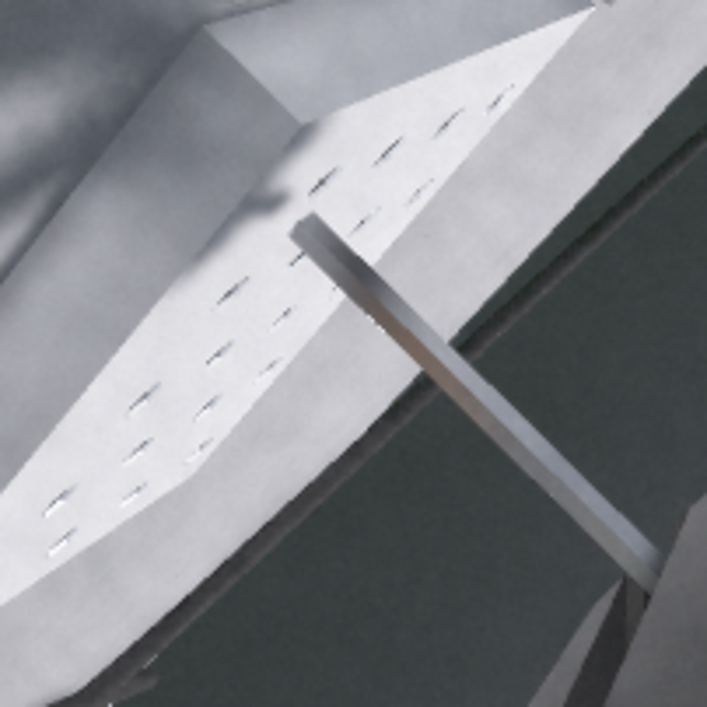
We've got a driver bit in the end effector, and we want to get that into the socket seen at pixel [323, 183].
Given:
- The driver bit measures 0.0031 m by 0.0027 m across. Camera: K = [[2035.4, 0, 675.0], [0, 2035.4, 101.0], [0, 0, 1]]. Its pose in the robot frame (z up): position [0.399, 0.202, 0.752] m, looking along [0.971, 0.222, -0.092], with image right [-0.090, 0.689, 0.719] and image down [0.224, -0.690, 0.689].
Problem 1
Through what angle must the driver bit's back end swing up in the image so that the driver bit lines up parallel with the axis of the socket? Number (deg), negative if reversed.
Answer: 0
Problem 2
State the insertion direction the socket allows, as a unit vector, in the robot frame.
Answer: [0.00, 0.00, -1.00]
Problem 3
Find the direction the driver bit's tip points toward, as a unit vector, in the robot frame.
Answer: [0.00, 0.00, -1.00]
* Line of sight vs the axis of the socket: 79 deg
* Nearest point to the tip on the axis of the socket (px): (341, 200)
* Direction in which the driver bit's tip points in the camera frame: [-0.72, -0.69, 0.09]
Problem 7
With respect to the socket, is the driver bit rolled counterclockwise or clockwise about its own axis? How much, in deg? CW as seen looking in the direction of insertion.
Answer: Can't tell exactly from this view: somewhere between 7 deg clockwise and 33 deg counterclockwise. I'd look again from closer, or from another side.
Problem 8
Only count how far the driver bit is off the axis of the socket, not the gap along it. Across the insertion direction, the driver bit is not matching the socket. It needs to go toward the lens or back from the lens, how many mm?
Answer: Back from the lens, 5.6 mm.
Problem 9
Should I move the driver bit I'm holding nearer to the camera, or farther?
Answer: I should move it farther.
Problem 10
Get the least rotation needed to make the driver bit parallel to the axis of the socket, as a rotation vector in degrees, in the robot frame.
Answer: [0, 0, 0]
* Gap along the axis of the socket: 2.0 mm
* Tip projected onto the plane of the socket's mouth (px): (282, 205)
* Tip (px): (300, 223)
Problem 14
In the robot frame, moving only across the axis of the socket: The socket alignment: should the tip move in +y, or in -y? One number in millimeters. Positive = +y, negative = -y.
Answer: 3.8
